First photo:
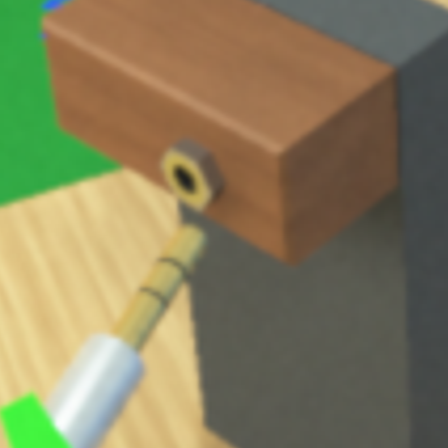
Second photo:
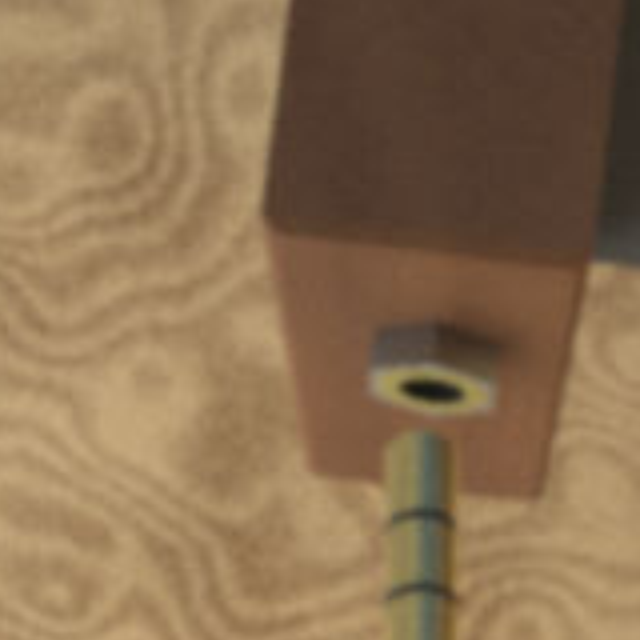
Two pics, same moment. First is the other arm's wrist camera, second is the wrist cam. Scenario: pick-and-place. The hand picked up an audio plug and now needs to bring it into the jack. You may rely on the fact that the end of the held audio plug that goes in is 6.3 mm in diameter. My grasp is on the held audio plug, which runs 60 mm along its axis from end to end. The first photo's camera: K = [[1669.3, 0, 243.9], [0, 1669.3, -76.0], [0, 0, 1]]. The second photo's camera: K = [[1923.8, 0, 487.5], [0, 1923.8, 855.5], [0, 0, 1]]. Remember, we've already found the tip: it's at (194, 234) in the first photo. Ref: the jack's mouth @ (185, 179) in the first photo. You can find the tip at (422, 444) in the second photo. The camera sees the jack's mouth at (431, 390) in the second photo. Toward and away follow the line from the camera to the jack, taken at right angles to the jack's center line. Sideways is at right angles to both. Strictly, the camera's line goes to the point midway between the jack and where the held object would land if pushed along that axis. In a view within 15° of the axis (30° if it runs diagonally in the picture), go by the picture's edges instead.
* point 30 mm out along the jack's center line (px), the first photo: (68, 263)
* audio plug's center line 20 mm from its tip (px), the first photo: (143, 314)
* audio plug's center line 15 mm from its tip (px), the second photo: (421, 587)
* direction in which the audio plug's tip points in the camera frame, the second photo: [-0.01, -0.91, 0.41]
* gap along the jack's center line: 9.7 mm
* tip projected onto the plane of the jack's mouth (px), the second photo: (434, 342)
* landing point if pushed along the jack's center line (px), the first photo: (231, 207)

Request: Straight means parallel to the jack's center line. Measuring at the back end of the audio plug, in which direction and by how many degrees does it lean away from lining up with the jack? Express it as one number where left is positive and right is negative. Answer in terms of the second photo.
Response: -6°

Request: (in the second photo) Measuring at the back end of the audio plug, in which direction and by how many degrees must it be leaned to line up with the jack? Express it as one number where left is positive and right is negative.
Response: +6°

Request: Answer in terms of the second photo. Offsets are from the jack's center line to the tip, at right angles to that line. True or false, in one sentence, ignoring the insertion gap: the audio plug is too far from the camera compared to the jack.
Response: False, it is not too far from the camera.

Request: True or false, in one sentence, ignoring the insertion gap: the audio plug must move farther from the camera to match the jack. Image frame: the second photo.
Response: True, it must move farther from the camera.

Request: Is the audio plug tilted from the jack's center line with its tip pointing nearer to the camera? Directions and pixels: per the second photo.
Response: no

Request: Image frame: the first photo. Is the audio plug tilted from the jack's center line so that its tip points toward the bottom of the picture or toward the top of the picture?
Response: up

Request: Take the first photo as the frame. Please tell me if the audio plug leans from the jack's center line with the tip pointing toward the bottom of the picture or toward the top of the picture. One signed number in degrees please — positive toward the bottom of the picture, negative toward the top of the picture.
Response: -17
